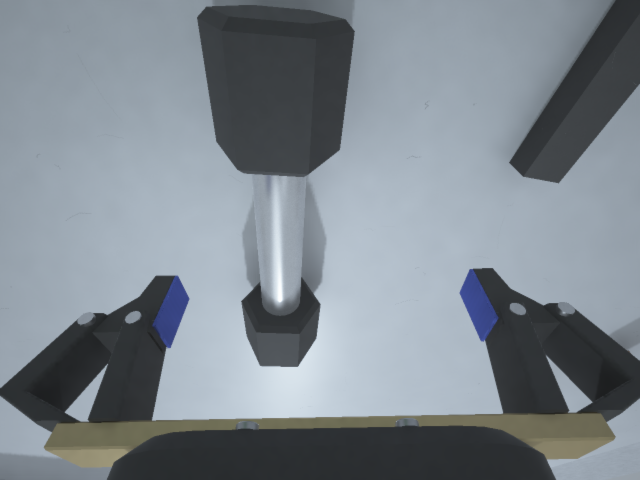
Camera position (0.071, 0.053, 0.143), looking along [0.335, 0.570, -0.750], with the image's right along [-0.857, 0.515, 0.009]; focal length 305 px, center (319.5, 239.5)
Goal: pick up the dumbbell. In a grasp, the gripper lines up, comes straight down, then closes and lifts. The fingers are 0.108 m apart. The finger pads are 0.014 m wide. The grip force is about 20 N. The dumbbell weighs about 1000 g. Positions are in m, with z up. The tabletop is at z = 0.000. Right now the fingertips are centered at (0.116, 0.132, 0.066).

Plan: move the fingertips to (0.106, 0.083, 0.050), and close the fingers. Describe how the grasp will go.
The fingers miss it, and close on air.

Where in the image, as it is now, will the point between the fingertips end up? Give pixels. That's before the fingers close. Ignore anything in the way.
(274, 151)

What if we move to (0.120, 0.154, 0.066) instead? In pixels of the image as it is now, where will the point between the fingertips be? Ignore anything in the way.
(342, 316)

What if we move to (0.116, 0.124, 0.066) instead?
(313, 272)

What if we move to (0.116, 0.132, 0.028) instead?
(322, 223)

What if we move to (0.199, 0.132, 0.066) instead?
(173, 343)
